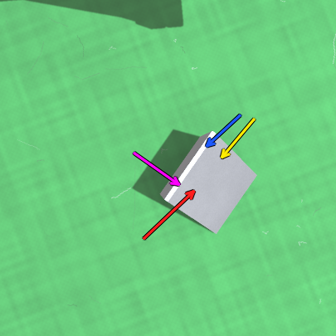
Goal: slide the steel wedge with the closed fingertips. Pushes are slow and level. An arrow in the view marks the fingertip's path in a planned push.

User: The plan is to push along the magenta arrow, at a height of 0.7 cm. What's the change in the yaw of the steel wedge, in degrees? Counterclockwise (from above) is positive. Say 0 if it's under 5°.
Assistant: 28

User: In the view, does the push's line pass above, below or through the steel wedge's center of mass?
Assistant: Below it

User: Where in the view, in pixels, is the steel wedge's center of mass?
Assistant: (203, 180)

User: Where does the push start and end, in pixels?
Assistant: From (134, 153) to (178, 184)
